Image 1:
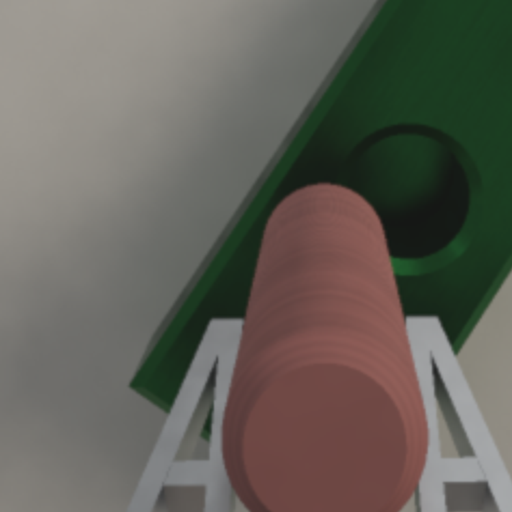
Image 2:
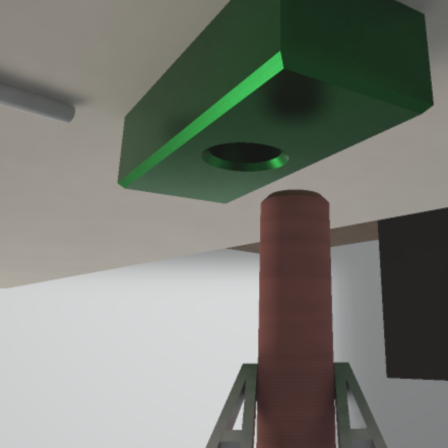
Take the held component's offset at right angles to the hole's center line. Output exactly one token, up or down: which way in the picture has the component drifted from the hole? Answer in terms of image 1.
down

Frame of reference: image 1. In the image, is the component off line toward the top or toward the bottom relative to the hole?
Toward the bottom

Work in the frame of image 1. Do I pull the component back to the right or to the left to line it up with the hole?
right

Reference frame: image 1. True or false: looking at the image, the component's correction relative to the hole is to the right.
True
